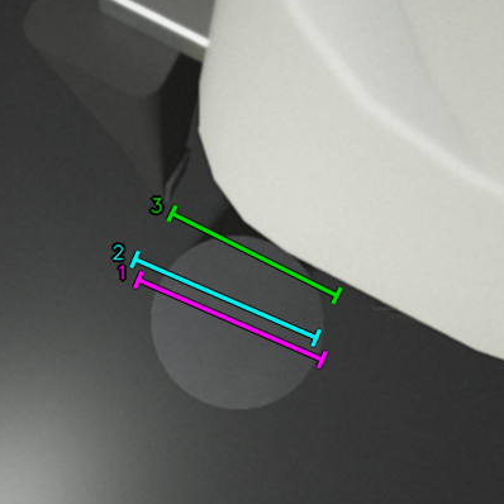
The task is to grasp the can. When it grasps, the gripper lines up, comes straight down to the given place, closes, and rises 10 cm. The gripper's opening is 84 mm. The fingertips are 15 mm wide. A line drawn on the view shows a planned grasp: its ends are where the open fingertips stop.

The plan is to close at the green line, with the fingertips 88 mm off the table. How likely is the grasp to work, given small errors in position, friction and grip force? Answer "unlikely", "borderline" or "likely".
unlikely
